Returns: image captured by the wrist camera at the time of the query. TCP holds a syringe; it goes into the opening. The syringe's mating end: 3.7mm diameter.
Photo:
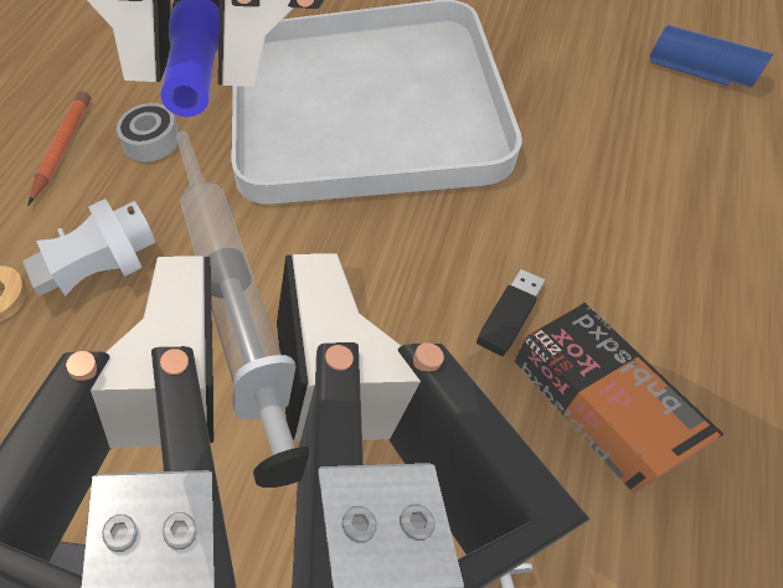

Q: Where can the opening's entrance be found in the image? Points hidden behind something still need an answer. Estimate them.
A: [184, 97]
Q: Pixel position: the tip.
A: [181, 135]
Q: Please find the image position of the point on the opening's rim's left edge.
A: [171, 94]
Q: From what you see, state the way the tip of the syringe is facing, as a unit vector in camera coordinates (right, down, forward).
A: [-0.25, -0.75, 0.61]
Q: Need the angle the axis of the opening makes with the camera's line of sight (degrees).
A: 37
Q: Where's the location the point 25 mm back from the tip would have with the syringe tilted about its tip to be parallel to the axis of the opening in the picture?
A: [170, 206]
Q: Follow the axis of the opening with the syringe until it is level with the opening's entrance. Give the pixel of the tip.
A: [185, 111]
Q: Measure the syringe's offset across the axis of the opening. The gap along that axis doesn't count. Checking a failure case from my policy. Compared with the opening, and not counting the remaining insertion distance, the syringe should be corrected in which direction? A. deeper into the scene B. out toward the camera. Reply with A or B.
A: B
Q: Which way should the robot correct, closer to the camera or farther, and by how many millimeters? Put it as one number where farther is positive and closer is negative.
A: -4.2 mm
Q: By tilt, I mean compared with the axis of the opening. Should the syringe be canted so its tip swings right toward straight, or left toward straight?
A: Right
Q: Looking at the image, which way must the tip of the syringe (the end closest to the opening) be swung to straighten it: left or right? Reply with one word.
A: right
